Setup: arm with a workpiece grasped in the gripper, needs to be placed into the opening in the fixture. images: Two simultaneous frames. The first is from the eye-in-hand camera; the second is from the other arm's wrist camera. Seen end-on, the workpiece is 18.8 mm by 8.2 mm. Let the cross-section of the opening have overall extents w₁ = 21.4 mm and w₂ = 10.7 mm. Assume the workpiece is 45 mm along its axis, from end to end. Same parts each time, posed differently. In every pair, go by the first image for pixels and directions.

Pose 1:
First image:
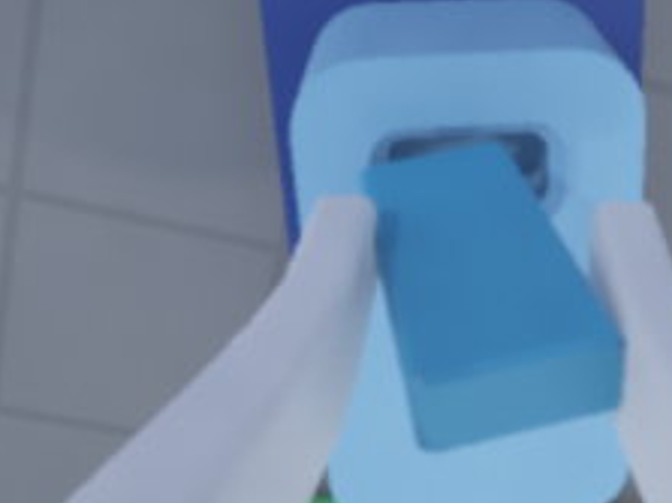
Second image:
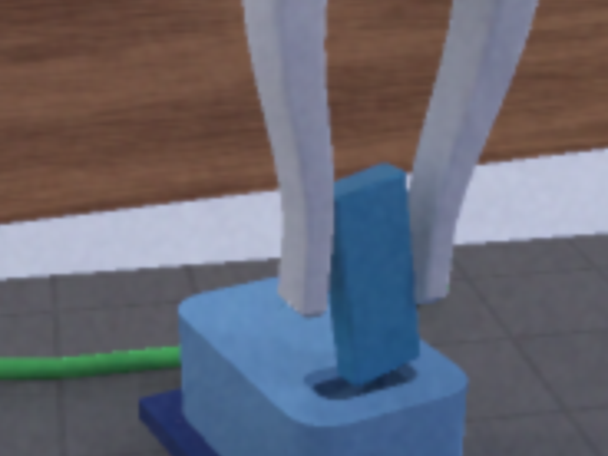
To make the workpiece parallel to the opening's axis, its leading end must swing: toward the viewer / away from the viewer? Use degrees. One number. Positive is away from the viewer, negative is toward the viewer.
1
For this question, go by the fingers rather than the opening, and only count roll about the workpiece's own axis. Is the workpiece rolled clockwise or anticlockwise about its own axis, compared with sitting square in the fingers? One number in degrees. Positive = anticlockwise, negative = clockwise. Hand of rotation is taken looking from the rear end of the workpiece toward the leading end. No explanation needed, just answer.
8
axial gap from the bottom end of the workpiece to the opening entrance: 2 mm

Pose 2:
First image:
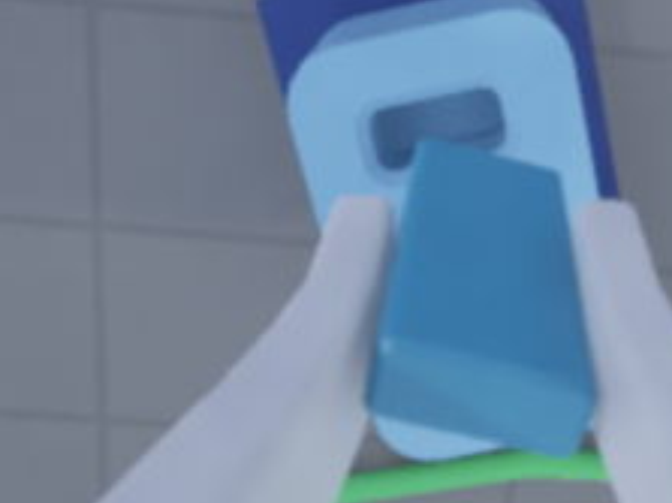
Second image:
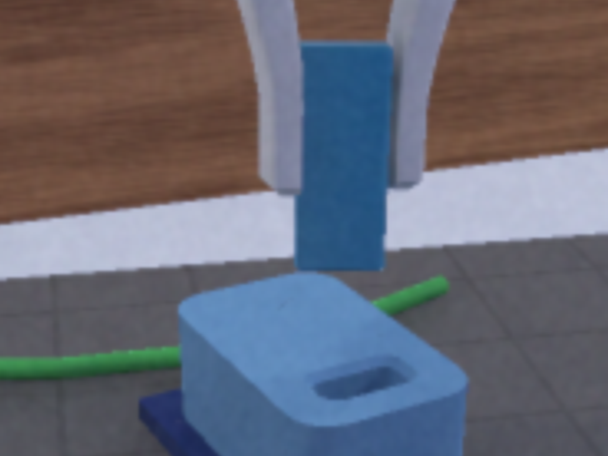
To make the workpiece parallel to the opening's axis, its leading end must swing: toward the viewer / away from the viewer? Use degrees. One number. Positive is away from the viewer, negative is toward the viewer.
6
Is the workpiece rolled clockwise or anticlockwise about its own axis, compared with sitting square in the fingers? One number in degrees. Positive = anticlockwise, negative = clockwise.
-14
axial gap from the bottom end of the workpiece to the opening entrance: 28 mm
